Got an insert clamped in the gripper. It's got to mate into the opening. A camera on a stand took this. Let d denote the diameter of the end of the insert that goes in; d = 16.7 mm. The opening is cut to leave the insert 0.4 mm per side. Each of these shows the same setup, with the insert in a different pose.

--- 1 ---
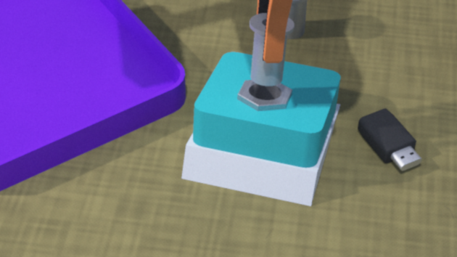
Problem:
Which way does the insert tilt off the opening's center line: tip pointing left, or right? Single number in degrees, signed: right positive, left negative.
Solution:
0.0

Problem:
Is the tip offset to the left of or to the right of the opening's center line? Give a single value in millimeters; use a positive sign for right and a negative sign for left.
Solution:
0

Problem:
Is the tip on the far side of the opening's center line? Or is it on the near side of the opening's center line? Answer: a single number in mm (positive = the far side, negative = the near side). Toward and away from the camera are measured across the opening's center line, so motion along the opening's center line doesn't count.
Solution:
0

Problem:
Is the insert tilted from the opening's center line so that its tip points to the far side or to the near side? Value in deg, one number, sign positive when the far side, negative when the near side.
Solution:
0.0
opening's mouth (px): [265, 91]

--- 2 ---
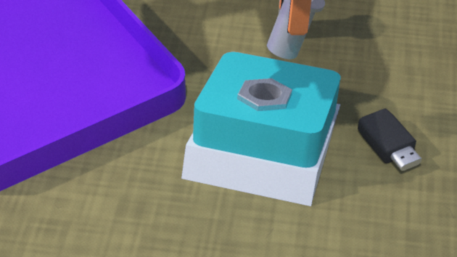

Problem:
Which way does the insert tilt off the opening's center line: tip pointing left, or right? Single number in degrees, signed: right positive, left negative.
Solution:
-13.9

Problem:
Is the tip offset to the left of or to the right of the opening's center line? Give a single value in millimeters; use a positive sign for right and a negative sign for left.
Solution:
+7

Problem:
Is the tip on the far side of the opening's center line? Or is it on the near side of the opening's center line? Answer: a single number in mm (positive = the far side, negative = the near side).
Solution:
+2

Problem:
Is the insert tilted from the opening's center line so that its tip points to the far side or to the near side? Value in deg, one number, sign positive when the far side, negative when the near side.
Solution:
+1.2
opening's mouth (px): [265, 91]

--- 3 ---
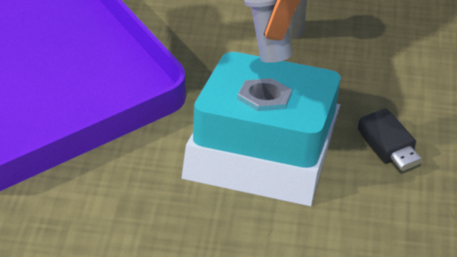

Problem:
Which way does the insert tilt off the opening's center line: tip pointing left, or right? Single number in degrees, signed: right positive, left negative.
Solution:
+14.9

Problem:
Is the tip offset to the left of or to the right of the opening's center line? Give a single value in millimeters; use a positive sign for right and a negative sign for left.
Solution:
+4

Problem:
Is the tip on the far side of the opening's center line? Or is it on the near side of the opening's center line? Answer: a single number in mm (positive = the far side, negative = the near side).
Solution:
-5

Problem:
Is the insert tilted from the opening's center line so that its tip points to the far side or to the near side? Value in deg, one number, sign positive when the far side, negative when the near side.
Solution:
-9.5
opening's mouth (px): [265, 91]

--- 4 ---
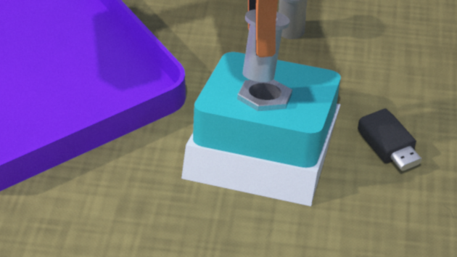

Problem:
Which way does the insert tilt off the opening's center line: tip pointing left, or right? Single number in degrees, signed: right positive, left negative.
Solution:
-3.4

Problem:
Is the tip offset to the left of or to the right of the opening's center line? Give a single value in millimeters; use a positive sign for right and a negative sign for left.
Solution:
-4

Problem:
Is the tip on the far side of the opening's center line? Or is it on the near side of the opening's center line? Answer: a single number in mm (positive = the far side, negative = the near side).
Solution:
-1

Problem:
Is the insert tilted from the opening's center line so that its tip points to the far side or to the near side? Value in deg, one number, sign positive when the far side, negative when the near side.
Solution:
-5.8
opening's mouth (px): [265, 91]

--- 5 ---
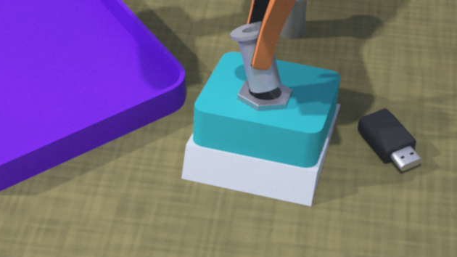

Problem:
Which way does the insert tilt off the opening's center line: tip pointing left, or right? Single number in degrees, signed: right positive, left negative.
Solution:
+18.3

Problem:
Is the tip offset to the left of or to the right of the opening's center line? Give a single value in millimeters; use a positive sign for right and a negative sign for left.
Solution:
0

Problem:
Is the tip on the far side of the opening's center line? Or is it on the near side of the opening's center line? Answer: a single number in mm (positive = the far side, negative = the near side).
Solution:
0

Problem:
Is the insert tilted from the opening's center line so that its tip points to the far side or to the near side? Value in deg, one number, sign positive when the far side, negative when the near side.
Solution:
-9.5
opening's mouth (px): [265, 91]
